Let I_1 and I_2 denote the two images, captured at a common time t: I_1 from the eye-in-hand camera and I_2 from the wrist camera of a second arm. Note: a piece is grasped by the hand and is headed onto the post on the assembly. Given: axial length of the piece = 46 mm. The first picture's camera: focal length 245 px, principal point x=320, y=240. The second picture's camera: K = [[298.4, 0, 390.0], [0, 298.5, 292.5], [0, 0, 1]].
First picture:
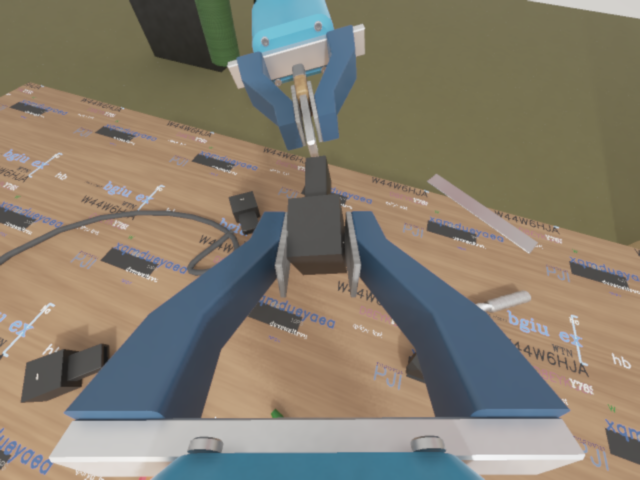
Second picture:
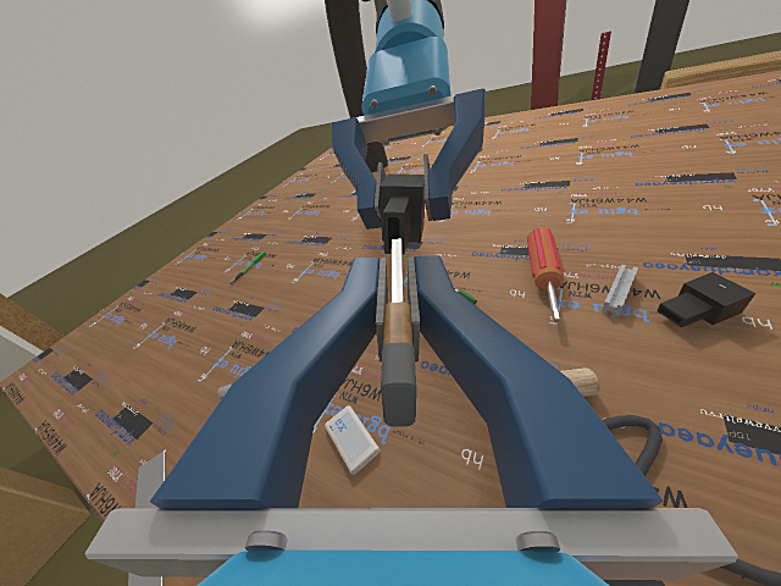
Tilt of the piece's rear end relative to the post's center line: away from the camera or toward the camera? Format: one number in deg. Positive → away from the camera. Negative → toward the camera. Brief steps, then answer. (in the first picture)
Leading end at x=319, y=169
30 mm back along its center line: x=319, y=229
If it were straight, that would be at x=329, y=224
The difference has a component of 3.3 px away from the camera
At about 1.23 px/mm, that's 3.3 / 1.23 = 2.7 mm
Its rear end leans asin(2.7 / 30) = 5° that way, so its leading end points toward the camera
=> 5
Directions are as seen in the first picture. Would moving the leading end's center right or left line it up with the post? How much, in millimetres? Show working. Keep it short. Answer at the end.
Leading end at x=319, y=169, post at x=313, y=153
Gap along the axis ≈ 12.7 mm
Pushed straight on, it lands at x=315, y=150
Its miss has a component of 2.2 px right
Scale that way ≈ 2.04 px/mm
Offset = 2.2 / 2.04 = 1.1 mm
=> 1.1 mm left
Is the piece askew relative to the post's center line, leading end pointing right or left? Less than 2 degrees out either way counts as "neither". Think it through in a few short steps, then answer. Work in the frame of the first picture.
Leading end at x=319, y=169
30 mm back along its center line: x=319, y=229
If it were straight, that would be at x=329, y=224
The difference has a component of 10.6 px left
At about 2.43 px/mm, that's 10.6 / 2.43 = 4.4 mm
Its rear end leans asin(4.4 / 30) = 8° that way, so its leading end points right
=> Right
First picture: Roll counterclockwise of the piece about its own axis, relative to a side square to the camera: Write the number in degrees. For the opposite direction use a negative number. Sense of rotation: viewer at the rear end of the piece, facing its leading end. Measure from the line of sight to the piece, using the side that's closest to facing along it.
10
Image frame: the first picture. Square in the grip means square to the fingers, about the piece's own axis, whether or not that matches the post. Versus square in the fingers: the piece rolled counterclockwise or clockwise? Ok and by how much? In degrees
10 degrees counterclockwise
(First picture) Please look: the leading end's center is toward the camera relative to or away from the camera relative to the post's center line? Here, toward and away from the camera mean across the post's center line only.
Toward
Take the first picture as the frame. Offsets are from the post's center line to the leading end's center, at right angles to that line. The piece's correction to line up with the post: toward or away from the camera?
Away
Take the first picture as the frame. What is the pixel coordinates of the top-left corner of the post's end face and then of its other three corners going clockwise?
x=308, y=144, x=313, y=143, x=318, y=161, x=313, y=162
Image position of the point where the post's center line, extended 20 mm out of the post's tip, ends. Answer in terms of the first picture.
x=319, y=184
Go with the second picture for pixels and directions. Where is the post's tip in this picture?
x=397, y=253
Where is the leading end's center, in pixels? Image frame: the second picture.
x=393, y=234
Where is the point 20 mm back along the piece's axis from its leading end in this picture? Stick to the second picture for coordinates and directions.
x=400, y=217
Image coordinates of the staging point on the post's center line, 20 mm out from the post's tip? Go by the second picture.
x=396, y=229
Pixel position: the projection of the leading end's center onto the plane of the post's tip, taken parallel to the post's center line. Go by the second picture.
x=393, y=249
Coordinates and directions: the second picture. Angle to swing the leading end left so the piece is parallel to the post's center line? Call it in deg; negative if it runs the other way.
-9
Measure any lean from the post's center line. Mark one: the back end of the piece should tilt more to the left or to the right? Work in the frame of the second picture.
left
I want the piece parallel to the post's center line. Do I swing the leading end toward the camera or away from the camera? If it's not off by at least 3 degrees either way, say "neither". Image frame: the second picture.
Away
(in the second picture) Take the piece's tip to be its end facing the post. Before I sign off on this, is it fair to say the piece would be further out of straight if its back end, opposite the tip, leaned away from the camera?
Yes
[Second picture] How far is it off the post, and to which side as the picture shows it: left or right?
1.2 mm to the left
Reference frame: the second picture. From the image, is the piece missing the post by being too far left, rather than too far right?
Yes
